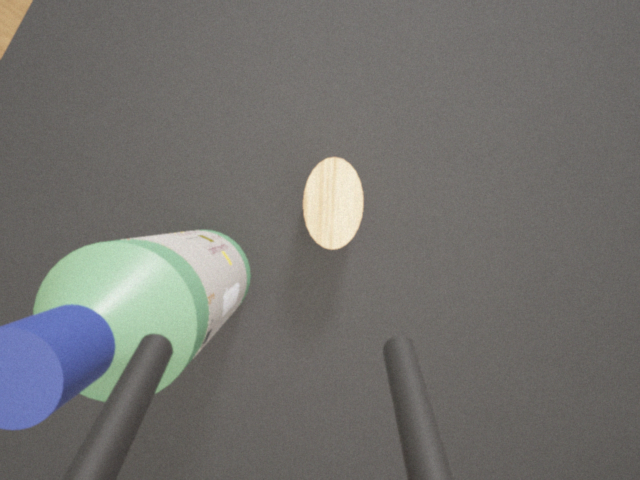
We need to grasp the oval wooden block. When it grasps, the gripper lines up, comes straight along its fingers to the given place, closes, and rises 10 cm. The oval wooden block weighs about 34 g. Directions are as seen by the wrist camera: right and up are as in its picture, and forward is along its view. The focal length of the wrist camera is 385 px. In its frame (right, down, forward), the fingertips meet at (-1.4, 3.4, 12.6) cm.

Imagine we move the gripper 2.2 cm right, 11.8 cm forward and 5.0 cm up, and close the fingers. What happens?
It slips out of the fingers as they lift.

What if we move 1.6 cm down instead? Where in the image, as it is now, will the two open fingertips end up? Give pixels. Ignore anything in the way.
(174, 392) and (382, 394)

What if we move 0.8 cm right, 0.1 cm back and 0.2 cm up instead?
(197, 337) and (406, 339)

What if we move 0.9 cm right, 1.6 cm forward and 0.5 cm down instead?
(214, 344) and (399, 346)
